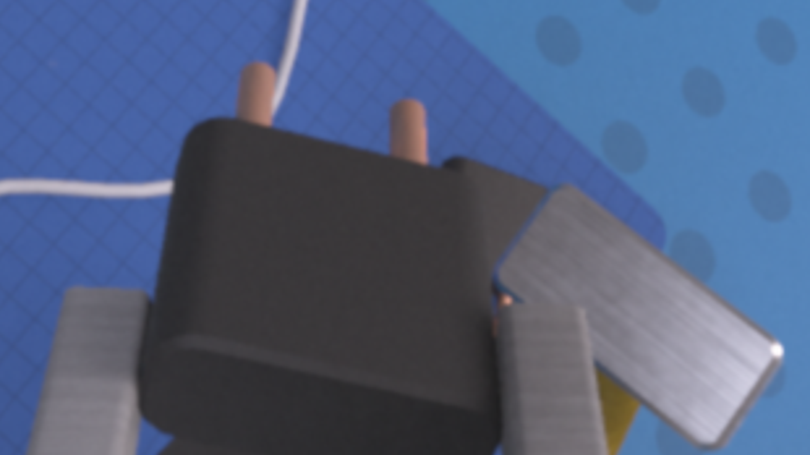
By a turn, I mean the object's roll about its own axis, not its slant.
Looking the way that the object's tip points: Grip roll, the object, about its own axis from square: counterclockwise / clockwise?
Clockwise
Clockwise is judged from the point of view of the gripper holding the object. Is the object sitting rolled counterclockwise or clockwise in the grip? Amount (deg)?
14 degrees clockwise
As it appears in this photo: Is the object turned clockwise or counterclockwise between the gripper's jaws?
Clockwise
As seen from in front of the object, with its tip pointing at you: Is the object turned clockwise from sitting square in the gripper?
No
